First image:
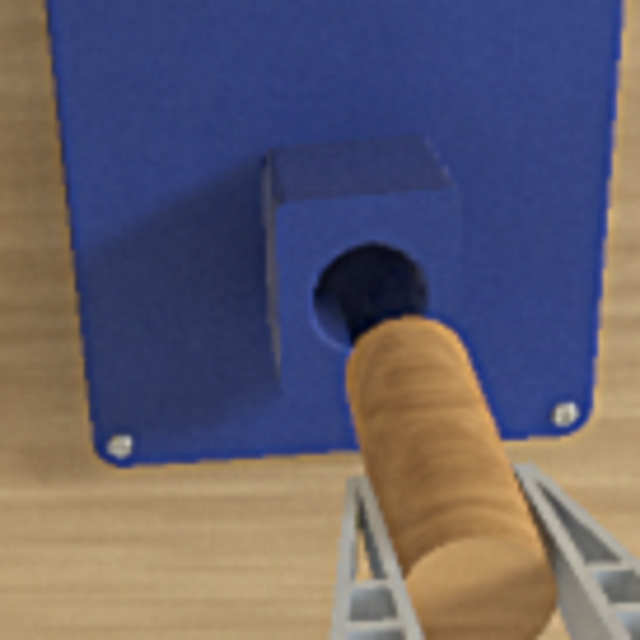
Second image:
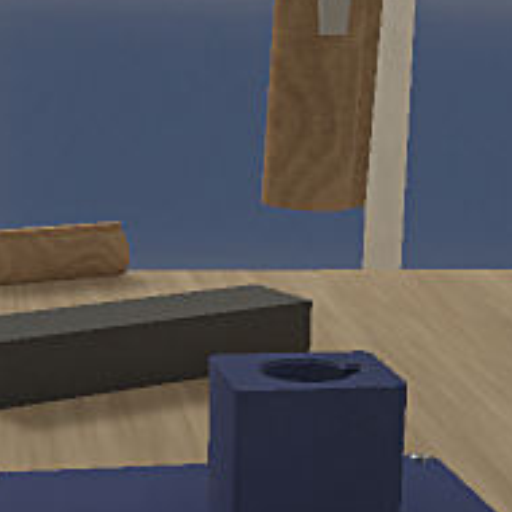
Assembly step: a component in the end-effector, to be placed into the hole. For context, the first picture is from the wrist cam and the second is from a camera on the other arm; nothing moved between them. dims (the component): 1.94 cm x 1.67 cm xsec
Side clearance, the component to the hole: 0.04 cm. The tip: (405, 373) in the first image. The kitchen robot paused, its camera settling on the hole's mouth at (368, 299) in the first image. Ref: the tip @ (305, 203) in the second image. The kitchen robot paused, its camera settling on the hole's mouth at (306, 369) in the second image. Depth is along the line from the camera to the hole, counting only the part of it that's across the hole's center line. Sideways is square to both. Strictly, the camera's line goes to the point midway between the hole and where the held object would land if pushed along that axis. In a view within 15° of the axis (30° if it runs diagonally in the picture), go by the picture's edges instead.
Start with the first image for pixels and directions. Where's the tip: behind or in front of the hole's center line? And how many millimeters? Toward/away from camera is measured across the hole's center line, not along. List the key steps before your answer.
The first image: tip at (405, 373), hole at (368, 299)
The second image: tip at (305, 203), hole at (306, 369)
Let g be the gap along the axis, d the offset away from the first image's camera, and s the offset to the right in the first image
s ≈ 1.5 mm
In the first image it looks 11.4 mm out along the axis: 0.37 g + 0.93 d - 0.01 s = 11.4
In the second image it looks 31.1 mm out along the axis: 0.97 g + 0.13 d + 0.21 s = 31.1
Solving: g = 31.8 mm, d = -0.4 mm
Answer: 0.4 mm in front
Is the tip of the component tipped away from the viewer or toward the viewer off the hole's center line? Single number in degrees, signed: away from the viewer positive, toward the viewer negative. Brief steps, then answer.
If it were straight, the component would be seen about 25° from end-on
It's seen about 27° from end-on
Its rear end leans 27 - 25 = 2° away from the viewer, so its tip points toward the viewer
Answer: -2
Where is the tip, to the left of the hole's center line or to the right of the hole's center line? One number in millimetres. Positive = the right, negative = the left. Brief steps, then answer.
Tip at (405, 373), hole at (368, 299)
Gap along the axis ≈ 31.8 mm
Pushed straight in, it lands at (376, 293)
Its miss has a component of 9.6 px to the right
Scale that way ≈ 6.58 px/mm
Offset = 9.6 / 6.58 = 1.5 mm
Answer: 1.5
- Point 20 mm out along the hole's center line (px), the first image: (385, 347)
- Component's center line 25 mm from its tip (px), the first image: (432, 460)
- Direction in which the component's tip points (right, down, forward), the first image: [0.06, -0.54, 0.84]
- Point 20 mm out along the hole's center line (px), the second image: (309, 267)
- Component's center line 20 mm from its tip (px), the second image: (313, 94)
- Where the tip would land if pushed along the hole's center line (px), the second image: (300, 368)
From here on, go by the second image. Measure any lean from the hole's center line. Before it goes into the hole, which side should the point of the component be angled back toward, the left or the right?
It should be angled back toward the right.
